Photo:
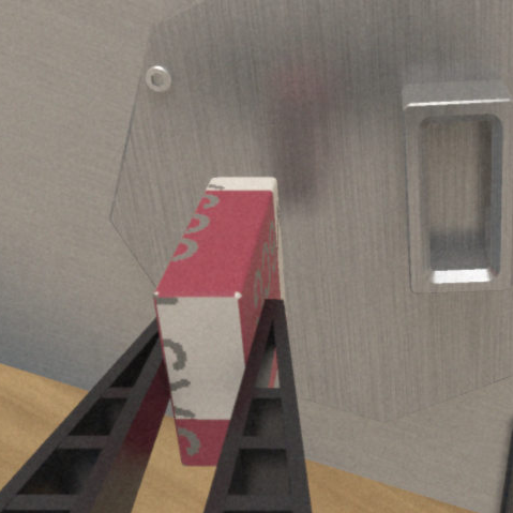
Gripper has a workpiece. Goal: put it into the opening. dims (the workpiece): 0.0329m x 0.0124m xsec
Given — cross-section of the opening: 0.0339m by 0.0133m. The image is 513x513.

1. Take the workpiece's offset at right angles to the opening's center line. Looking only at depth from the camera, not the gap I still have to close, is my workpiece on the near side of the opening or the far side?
It's on the far side.

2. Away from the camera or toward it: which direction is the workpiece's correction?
Toward the camera.

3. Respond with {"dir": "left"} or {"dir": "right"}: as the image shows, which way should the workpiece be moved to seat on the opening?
{"dir": "right"}

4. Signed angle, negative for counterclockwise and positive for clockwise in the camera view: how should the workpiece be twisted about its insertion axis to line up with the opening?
-3°

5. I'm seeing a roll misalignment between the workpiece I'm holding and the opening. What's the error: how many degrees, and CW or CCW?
3° CW

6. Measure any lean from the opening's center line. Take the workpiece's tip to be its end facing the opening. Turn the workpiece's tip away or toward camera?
away

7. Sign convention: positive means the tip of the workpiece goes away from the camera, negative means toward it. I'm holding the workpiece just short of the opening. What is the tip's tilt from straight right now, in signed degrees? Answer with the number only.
-3

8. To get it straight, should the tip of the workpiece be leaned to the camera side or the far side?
Lean it 3° to the far side.
